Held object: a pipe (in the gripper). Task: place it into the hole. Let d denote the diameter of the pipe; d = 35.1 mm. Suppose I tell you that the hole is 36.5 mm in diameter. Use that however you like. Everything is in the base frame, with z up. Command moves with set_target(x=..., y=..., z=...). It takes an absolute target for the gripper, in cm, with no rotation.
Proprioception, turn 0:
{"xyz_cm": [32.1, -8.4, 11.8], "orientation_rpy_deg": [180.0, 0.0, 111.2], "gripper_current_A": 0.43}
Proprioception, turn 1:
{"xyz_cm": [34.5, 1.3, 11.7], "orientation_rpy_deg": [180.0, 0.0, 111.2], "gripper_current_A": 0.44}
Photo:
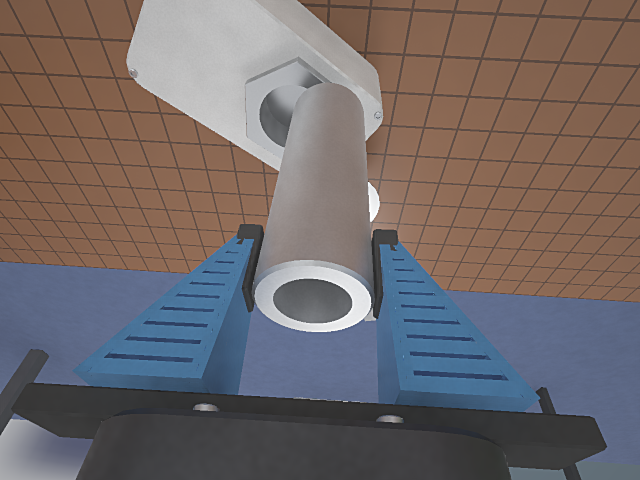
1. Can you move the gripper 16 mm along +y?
set_target(x=34.5, y=2.9, z=11.7)

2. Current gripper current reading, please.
0.44 A

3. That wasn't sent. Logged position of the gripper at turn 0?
[32.1, -8.4, 11.8]
